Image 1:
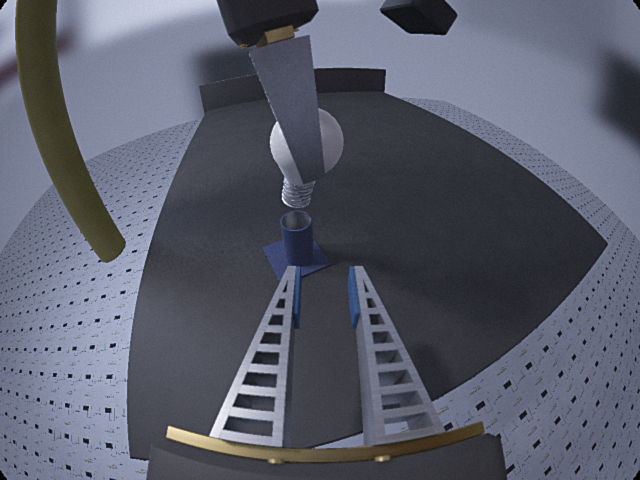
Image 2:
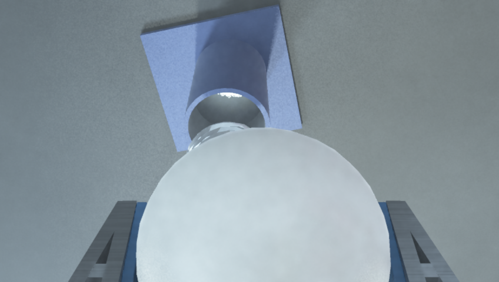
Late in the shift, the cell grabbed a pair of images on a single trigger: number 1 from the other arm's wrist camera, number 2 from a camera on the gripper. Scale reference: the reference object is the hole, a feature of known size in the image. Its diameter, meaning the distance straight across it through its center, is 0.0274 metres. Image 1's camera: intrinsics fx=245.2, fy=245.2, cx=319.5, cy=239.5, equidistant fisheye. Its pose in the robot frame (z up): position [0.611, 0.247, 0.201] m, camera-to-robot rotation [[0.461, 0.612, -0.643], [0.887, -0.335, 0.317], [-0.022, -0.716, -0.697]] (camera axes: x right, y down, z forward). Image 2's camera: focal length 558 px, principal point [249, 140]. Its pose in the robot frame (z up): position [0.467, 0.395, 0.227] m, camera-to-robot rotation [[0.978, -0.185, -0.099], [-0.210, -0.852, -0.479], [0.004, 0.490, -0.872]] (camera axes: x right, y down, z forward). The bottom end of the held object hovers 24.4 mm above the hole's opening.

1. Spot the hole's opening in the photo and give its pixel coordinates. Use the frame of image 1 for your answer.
[296, 220]

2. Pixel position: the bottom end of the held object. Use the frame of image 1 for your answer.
[295, 199]

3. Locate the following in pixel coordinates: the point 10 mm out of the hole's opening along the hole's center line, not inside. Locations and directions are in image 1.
[295, 212]

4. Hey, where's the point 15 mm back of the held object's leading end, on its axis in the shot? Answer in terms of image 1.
[298, 186]

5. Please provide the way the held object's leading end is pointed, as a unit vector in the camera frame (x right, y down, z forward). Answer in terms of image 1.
[-0.20, 0.61, 0.76]

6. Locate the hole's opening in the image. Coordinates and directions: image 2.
[226, 128]

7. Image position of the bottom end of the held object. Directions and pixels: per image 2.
[225, 159]

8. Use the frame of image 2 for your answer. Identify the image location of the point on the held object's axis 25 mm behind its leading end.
[238, 191]

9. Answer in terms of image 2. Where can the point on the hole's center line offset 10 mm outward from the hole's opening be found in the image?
[225, 142]

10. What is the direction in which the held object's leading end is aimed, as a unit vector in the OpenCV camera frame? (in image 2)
[-0.18, -0.31, 0.93]

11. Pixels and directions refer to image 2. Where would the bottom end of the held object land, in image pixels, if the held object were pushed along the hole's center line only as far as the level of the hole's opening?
[227, 123]

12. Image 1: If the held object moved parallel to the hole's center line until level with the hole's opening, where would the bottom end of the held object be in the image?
[298, 220]

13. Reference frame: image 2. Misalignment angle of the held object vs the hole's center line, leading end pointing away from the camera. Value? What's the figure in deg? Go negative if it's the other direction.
11

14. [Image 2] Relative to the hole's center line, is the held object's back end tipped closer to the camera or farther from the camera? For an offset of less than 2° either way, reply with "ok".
Closer

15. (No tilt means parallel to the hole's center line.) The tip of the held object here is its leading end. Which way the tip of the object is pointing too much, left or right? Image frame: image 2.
It points too much to the left.

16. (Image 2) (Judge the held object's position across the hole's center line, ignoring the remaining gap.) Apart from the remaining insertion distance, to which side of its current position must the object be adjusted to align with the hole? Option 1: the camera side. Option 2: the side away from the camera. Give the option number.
2

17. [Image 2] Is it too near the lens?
Yes
